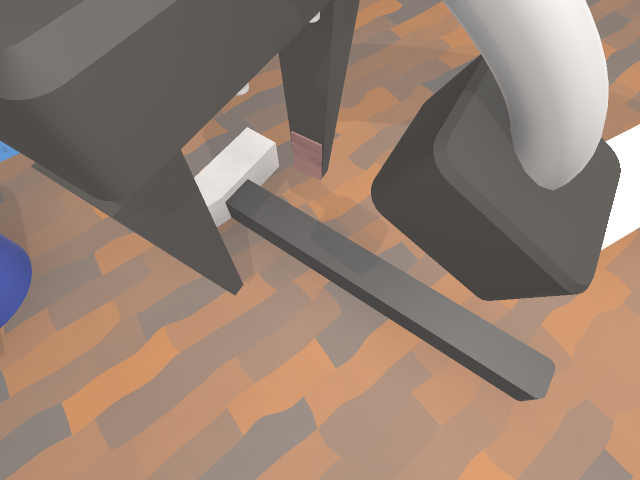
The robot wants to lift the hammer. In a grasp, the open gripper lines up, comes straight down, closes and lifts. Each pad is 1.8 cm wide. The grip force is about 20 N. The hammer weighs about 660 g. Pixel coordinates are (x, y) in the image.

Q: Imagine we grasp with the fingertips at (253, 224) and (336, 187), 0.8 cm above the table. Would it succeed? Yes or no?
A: No
